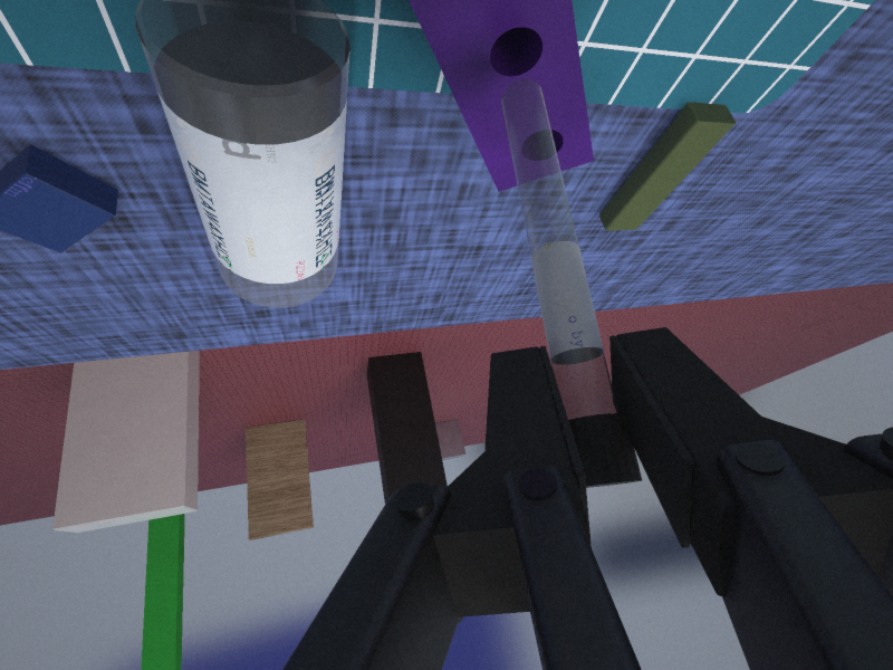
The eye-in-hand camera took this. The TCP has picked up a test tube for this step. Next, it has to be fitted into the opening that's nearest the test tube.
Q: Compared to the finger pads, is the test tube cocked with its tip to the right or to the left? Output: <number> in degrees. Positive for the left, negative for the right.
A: 0
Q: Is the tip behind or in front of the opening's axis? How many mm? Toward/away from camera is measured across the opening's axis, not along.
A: behind, 1.4 mm
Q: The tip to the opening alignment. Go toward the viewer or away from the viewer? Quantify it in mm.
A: toward, 1.4 mm
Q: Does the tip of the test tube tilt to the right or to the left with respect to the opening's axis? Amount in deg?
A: 0 degrees
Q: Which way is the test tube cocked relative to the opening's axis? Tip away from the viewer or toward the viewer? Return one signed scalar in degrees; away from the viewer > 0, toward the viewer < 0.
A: 0
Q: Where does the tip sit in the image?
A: x=521, y=95
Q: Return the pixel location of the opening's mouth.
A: x=516, y=53
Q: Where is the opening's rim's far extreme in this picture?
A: x=520, y=74
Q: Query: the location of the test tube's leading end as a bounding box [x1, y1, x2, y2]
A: [503, 79, 539, 110]
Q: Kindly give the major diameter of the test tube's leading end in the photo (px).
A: 38 px
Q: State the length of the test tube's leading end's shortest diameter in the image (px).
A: 29 px
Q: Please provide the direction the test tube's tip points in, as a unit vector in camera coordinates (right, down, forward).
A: [-0.10, -0.93, 0.36]
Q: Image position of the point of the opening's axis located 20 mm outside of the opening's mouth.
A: x=528, y=110
